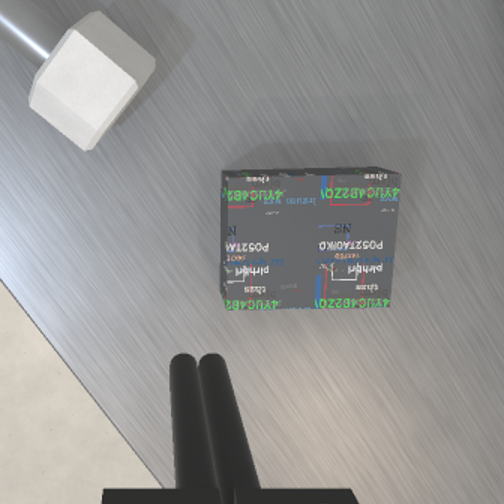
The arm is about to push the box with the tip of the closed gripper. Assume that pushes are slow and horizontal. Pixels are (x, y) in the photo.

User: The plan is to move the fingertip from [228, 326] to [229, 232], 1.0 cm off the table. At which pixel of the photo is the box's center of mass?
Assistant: [303, 237]

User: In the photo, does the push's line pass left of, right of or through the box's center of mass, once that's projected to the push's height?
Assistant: Left of it

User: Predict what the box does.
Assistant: It slides, and turns clockwise by about 30° (seen from above).
